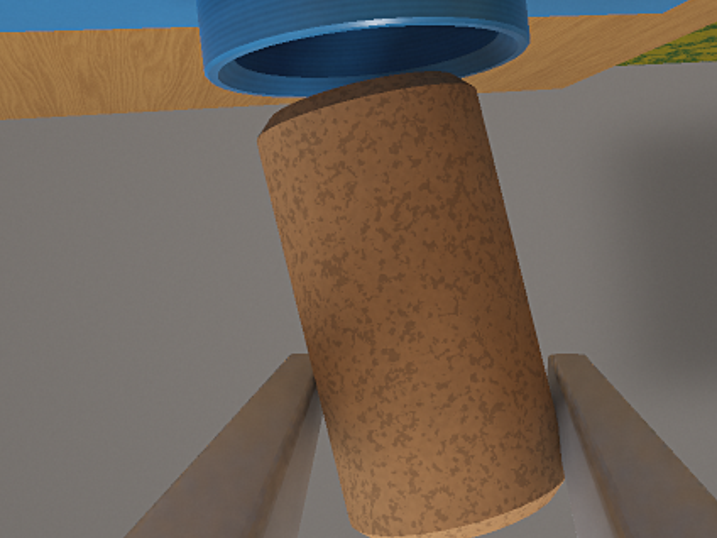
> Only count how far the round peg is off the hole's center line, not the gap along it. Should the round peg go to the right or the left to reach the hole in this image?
The right
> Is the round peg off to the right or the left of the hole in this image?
The left
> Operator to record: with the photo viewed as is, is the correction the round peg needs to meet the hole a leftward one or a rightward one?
Rightward
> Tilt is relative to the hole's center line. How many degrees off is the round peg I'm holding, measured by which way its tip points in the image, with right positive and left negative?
-7°
